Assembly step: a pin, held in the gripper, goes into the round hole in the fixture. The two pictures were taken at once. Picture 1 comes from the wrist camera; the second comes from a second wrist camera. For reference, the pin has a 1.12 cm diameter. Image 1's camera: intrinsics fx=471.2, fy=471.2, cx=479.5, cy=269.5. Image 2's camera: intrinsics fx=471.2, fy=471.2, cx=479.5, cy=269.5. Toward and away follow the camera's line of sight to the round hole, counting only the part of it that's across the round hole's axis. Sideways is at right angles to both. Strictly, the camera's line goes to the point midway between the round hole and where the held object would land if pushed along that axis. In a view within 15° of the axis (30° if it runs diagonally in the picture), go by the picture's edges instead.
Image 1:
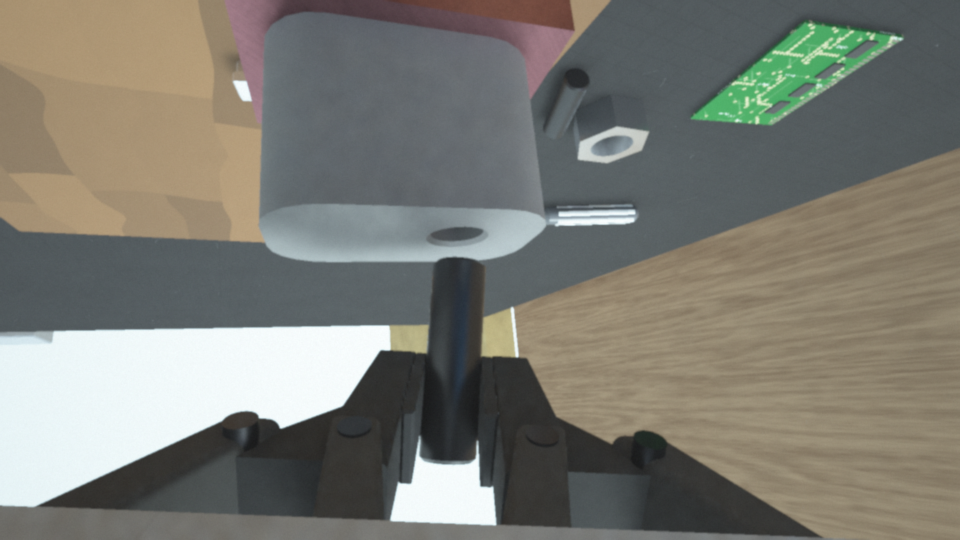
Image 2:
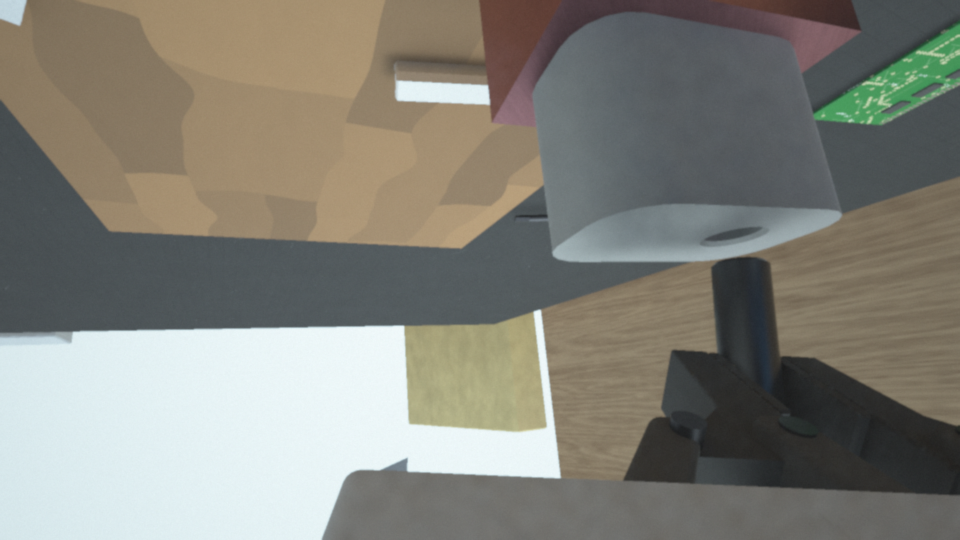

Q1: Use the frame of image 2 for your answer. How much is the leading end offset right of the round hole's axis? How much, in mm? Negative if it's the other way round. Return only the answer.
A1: 0.1
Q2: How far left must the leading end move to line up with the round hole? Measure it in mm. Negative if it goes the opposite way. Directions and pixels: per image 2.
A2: 0.1
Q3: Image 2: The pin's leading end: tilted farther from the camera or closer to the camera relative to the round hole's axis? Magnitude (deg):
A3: 4° farther
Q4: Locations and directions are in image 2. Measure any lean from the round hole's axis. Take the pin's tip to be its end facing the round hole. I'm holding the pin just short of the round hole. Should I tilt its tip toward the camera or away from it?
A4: Toward the camera.
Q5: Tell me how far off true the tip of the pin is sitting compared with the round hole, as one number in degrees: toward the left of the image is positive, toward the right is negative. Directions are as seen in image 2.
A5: -7°
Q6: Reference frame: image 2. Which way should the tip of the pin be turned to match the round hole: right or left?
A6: Left
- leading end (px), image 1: [459, 262]
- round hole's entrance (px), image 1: [457, 237]
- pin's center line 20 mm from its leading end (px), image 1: [453, 358]
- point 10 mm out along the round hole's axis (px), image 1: [461, 282]
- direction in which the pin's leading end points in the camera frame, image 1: [0.05, -0.97, 0.24]
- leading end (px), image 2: [739, 262]
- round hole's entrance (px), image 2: [733, 237]
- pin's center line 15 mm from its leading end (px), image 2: [745, 333]
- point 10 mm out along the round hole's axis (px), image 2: [743, 282]
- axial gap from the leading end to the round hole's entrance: 5.7 mm
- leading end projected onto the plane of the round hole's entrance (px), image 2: [733, 237]
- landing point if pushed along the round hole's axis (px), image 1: [457, 237]
